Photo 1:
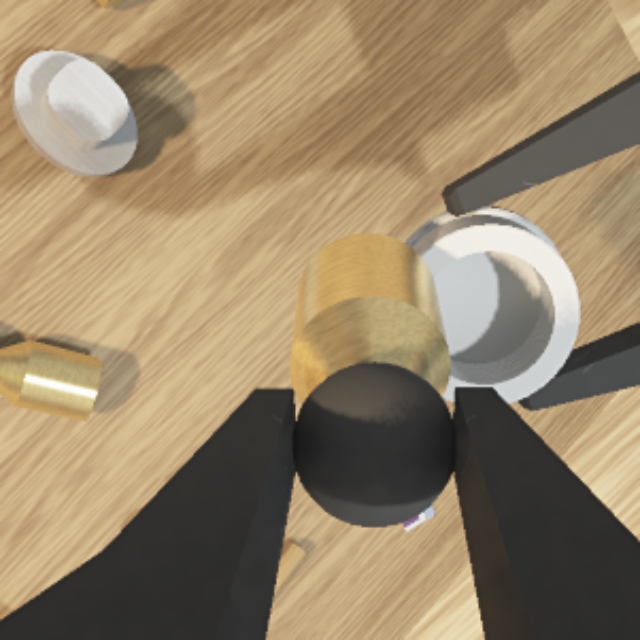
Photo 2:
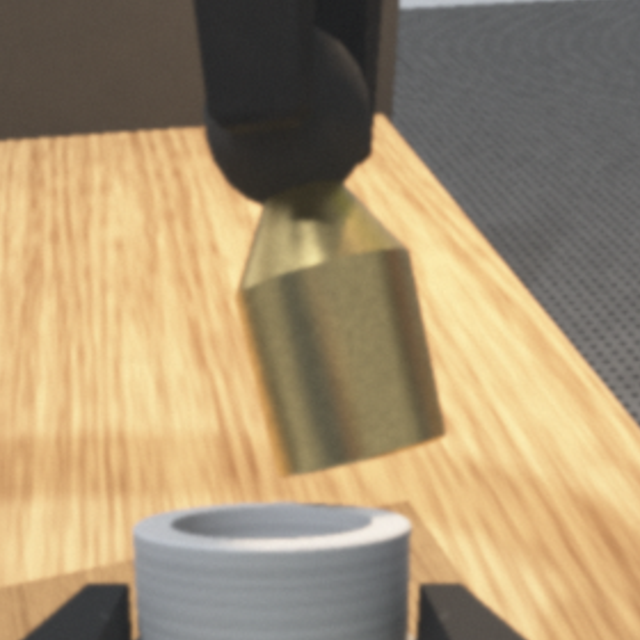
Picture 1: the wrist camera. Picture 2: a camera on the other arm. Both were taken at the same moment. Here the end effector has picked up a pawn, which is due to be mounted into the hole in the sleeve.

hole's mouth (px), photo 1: [487, 319]
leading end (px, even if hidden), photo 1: [367, 299]
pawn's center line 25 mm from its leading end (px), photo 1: [370, 360]
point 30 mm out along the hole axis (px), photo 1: [507, 358]
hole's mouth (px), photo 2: [271, 521]
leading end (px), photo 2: [361, 457]
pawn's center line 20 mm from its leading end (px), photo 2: [333, 330]
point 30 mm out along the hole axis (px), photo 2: [268, 296]
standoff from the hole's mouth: 0.007 m
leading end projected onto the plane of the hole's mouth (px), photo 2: [360, 499]
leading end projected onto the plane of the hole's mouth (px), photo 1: [367, 292]
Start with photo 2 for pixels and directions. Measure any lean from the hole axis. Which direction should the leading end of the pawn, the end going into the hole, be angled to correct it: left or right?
left
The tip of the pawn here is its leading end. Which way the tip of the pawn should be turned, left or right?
It should be turned to the left.
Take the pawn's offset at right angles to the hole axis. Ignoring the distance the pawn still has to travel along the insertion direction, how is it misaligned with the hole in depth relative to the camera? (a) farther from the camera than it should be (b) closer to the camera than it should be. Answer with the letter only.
a
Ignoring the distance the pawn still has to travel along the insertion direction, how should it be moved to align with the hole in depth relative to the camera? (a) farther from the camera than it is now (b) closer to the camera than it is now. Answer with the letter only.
b
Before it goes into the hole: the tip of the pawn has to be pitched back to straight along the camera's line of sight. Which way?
Away from the lens
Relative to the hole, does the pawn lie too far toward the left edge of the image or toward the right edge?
It lies too far toward the right edge.
